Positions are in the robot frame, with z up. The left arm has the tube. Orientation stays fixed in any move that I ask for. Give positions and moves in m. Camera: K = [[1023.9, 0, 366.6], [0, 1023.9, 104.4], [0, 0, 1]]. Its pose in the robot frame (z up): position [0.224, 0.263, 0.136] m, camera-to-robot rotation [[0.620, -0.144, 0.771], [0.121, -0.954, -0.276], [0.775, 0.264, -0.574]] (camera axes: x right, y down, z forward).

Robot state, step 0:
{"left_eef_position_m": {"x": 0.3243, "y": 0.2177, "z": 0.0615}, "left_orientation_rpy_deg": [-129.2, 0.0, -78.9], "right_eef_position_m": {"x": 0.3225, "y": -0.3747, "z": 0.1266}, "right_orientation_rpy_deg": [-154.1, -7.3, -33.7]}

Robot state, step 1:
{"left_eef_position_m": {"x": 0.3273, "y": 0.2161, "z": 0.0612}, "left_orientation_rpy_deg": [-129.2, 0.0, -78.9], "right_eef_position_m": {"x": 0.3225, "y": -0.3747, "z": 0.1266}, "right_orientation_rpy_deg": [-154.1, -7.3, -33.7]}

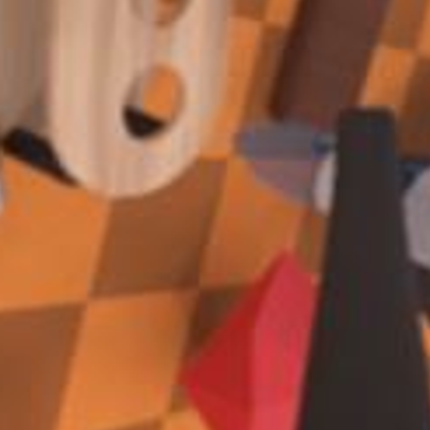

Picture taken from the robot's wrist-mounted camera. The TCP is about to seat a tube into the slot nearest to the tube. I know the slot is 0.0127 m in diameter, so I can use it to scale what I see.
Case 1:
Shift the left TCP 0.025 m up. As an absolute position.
{"x": 0.3273, "y": 0.2161, "z": 0.0862}
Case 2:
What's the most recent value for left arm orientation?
[-129.2, 0.0, -78.9]
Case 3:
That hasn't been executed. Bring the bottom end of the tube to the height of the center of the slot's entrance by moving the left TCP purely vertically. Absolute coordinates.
{"x": 0.3273, "y": 0.2161, "z": 0.0430}
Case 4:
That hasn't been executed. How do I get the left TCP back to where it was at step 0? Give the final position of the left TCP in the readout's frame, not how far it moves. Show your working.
Now at {"x": 0.3273, "y": 0.2161, "z": 0.0612}
Move by {"x": -0.0030, "y": 0.0016, "z": 0.0003}
x: 0.3273 - 0.0030 = 0.3243
y: 0.2161 + 0.0016 = 0.2177
z: 0.0612 + 0.0003 = 0.0615
Final answer: {"x": 0.3243, "y": 0.2177, "z": 0.0615}
